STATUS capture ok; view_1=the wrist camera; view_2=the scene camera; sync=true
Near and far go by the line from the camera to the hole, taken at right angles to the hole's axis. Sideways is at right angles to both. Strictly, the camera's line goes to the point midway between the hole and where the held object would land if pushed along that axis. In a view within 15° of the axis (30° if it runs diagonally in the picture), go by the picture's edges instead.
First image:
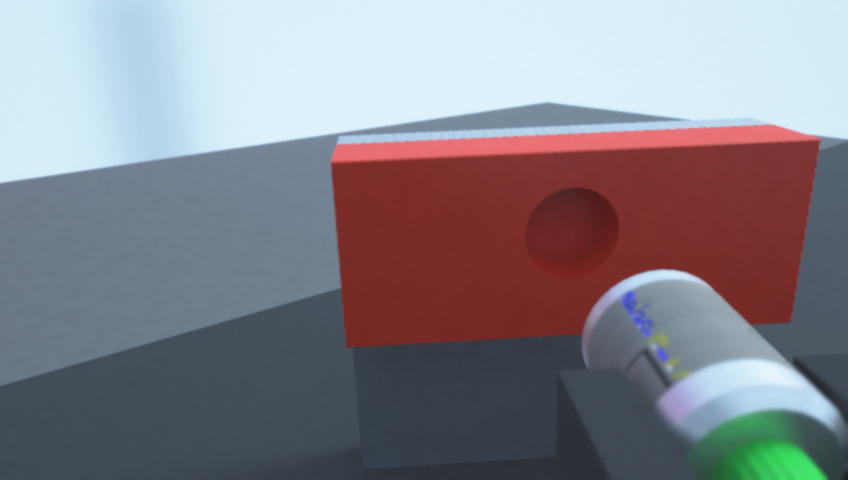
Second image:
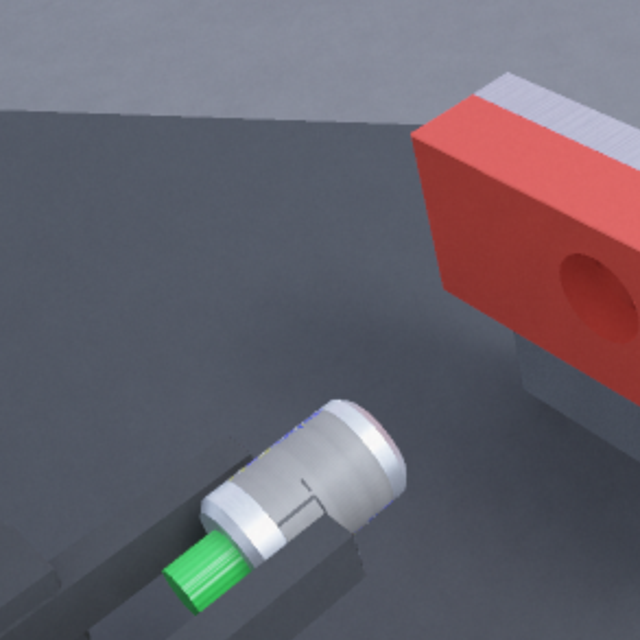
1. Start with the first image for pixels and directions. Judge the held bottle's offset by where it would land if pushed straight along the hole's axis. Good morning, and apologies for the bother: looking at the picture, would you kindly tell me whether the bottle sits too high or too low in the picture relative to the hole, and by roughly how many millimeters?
Too high, by 4.7 mm
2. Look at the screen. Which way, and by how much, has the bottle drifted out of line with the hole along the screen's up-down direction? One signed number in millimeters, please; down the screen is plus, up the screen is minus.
-4.7 mm
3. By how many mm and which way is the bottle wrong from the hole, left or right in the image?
4.6 mm left
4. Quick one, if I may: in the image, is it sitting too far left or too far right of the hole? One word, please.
left
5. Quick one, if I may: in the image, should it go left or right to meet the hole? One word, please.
right
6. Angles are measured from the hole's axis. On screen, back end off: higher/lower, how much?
Lower, 2.3°
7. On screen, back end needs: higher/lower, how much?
Higher, 2.3°
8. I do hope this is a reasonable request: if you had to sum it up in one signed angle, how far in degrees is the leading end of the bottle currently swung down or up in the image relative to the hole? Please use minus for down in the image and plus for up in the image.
+2.3°
